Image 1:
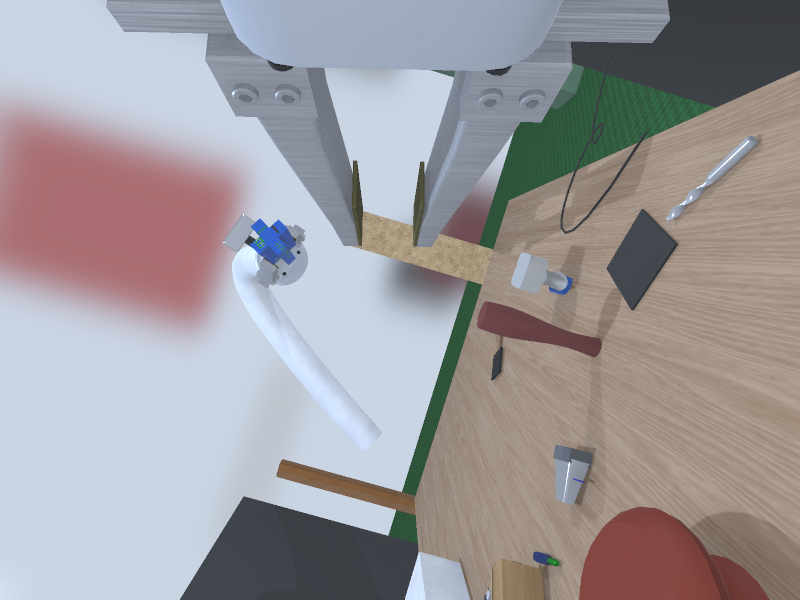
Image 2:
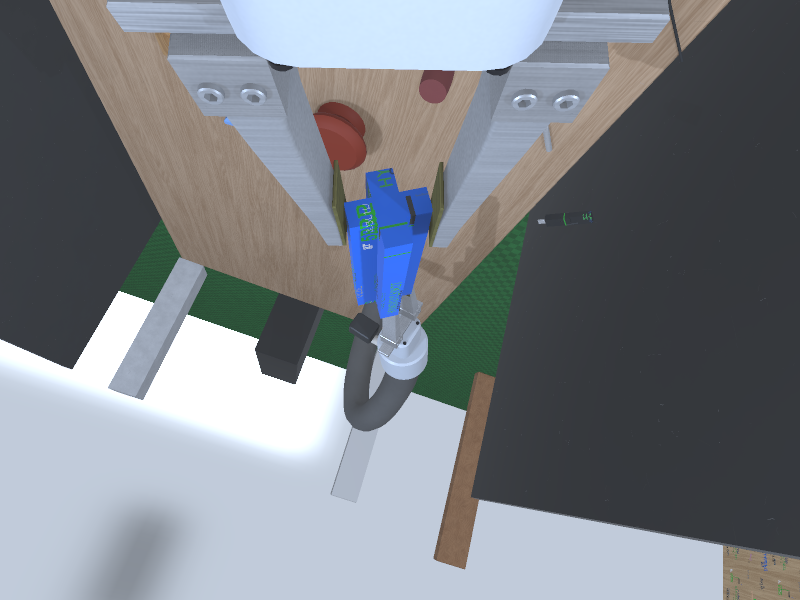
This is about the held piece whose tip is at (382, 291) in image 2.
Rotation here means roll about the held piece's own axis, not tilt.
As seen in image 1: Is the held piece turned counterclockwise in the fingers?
No
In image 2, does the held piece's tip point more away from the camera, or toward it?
Away
